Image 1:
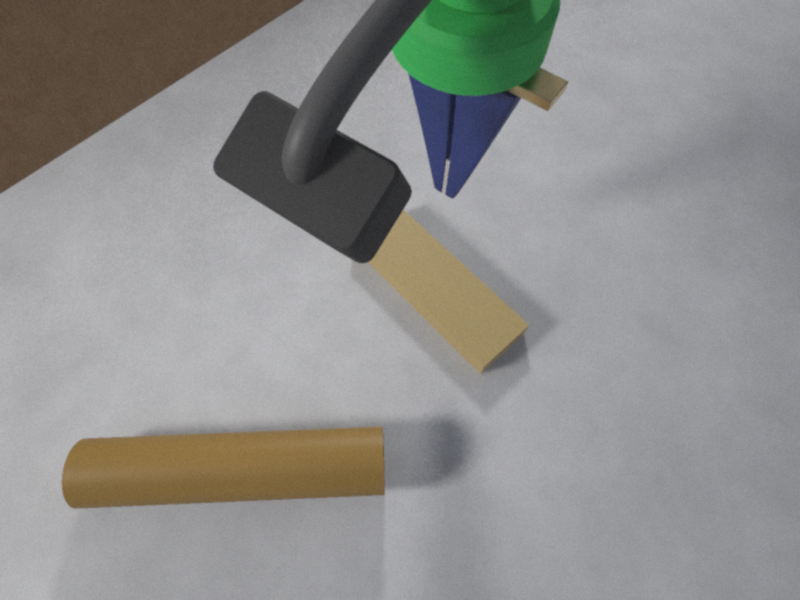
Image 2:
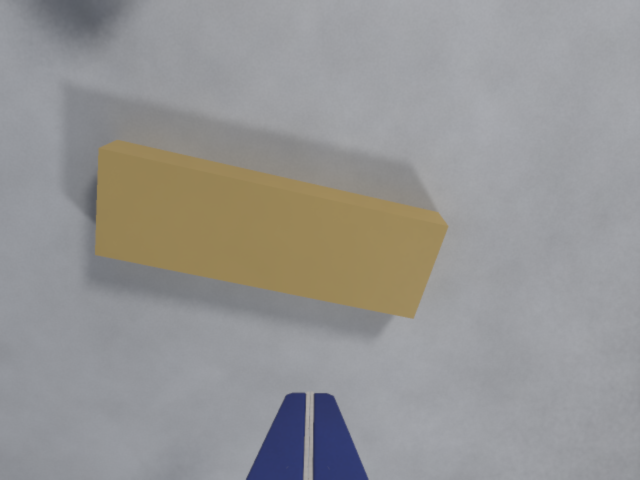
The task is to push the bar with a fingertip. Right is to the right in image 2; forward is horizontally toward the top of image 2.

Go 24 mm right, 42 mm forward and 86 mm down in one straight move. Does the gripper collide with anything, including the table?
Yes
